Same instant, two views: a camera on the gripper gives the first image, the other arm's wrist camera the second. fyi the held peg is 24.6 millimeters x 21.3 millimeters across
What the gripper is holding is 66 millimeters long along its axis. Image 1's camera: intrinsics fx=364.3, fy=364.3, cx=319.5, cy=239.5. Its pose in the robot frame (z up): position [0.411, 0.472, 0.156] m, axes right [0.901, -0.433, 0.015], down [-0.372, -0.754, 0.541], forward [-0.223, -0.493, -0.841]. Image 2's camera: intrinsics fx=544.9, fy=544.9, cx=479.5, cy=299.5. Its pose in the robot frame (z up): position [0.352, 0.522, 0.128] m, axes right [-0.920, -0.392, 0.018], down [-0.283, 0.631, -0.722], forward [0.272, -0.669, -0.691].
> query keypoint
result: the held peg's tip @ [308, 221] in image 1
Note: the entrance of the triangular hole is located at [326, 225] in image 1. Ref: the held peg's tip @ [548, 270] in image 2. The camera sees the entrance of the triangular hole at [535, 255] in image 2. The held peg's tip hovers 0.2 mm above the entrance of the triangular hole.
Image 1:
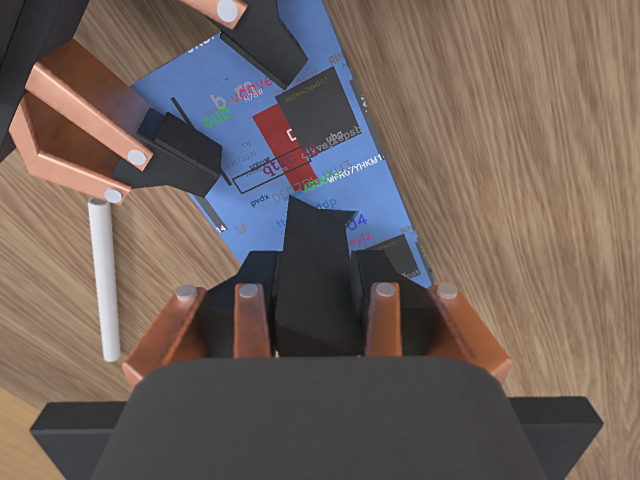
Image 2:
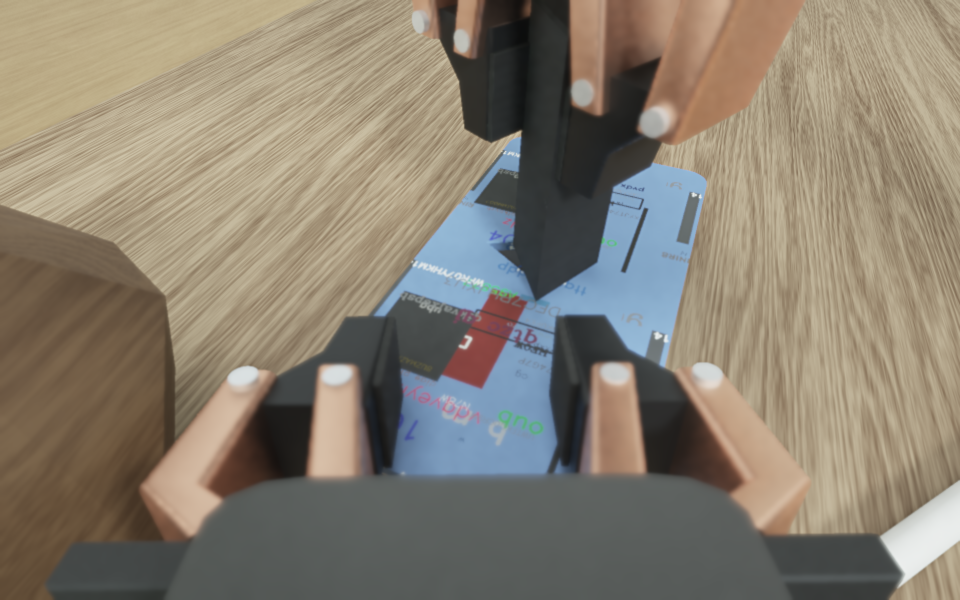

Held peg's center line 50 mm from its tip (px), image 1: [307, 311]
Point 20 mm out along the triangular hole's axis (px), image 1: [328, 254]
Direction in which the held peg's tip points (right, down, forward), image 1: [-0.02, -0.55, 0.84]
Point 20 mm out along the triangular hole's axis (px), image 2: [541, 195]
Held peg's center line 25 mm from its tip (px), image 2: [559, 192]
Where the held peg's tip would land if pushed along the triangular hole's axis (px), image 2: [548, 270]
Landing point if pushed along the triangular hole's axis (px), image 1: [308, 221]
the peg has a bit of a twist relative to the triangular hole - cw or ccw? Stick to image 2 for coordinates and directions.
cw
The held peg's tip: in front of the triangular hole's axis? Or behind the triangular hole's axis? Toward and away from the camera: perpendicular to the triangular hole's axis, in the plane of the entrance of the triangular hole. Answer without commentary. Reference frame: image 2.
In front
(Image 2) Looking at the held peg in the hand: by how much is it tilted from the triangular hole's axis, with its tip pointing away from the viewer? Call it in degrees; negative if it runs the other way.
0
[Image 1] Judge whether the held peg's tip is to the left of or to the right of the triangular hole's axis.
Left
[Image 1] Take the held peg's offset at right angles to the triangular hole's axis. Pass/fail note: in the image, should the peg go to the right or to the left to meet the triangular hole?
To the right
